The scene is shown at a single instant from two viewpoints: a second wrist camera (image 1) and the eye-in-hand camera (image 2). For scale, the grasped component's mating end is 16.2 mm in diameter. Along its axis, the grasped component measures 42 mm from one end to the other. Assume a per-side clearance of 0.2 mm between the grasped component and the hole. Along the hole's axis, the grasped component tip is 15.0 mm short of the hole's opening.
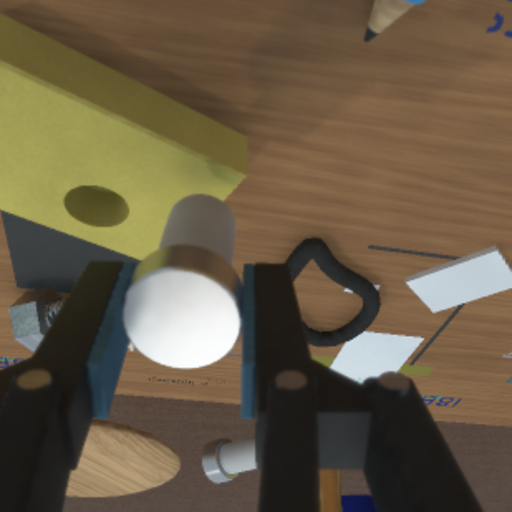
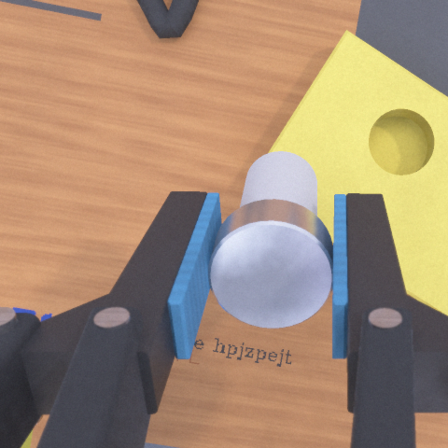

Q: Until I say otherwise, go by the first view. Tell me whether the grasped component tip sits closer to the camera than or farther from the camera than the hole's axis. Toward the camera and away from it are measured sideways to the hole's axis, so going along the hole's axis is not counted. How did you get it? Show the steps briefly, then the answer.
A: Tip at [202, 226], hole at [96, 207]
Gap along the axis ≈ 15.0 mm
Pushed straight in, it lands at [205, 178]
Its miss has a component of 45.2 px closer to the camera
Scale that way ≈ 2.6 px/mm
Offset = 45.2 / 2.6 = 17.4 mm
Answer: closer
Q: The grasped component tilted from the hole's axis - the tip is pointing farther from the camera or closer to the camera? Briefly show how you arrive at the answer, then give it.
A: If it were straight, the grasped component would be seen about 51° from end-on
It's seen about 25° from end-on
Its back end leans 51 - 25 = 26° closer to the camera, so its tip points farther from the camera
Answer: farther
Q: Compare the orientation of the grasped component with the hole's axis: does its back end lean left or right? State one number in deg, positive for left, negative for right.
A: +6
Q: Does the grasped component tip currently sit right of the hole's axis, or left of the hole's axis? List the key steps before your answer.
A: Tip at [202, 226], hole at [96, 207]
Gap along the axis ≈ 15.0 mm
Pushed straight in, it lands at [205, 178]
Its miss has a component of 104.1 px right
Scale that way ≈ 4.02 px/mm
Offset = 104.1 / 4.02 = 25.9 mm
Answer: right
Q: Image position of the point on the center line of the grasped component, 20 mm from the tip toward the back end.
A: [193, 266]
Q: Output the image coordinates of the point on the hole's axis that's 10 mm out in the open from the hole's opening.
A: [91, 237]
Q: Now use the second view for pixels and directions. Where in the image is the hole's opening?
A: [401, 142]
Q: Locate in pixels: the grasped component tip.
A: [281, 184]
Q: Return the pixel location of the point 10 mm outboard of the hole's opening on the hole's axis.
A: [406, 137]
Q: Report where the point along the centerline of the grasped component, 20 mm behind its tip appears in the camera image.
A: [277, 223]
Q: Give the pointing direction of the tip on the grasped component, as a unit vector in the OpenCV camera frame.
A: [-0.07, -0.48, 0.87]
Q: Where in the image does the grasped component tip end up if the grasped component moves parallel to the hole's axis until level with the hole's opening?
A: [285, 187]
